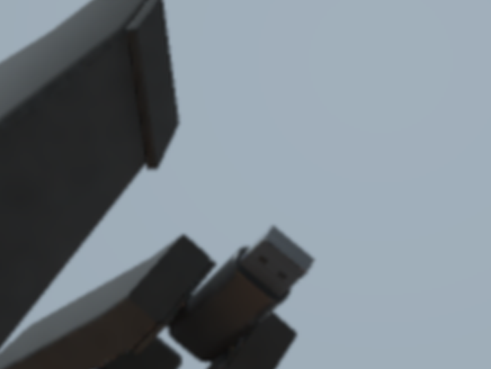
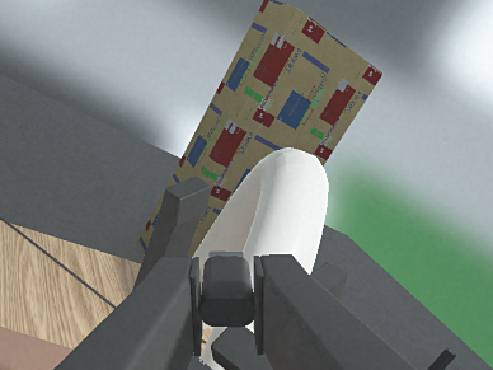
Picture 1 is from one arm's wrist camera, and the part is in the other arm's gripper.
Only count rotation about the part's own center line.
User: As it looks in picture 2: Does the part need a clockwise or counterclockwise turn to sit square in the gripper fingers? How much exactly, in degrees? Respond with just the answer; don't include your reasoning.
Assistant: Counterclockwise, 2 deg

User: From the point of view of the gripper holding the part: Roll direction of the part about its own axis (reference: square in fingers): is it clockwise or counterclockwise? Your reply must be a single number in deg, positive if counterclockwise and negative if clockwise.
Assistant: -2
